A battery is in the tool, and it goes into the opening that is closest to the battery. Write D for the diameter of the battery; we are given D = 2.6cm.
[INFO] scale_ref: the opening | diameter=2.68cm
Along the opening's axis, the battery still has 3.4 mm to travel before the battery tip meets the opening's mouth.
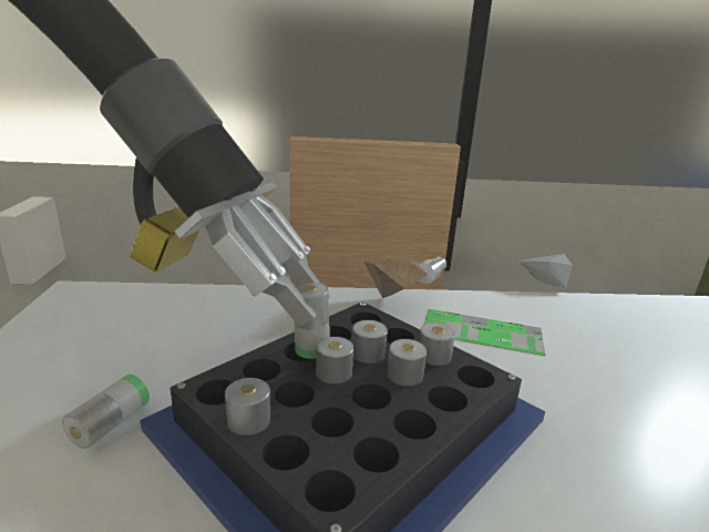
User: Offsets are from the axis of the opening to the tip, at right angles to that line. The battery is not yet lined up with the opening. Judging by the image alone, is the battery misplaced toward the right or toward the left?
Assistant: Toward the right
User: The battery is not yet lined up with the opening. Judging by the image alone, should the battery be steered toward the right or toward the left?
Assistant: Toward the left
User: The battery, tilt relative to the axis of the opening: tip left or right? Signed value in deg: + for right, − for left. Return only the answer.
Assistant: 3
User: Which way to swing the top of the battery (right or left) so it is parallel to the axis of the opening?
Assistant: Right
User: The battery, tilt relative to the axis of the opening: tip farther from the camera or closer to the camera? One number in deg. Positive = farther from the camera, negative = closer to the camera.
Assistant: -1
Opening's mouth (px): (301, 350)
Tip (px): (312, 349)
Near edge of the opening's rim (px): (300, 361)
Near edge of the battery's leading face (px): (312, 359)
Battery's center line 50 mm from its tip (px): (310, 289)
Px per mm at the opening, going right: 1.3
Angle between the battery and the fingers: 40°
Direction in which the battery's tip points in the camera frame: [0.00, 0.92, 0.38]
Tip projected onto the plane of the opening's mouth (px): (312, 353)
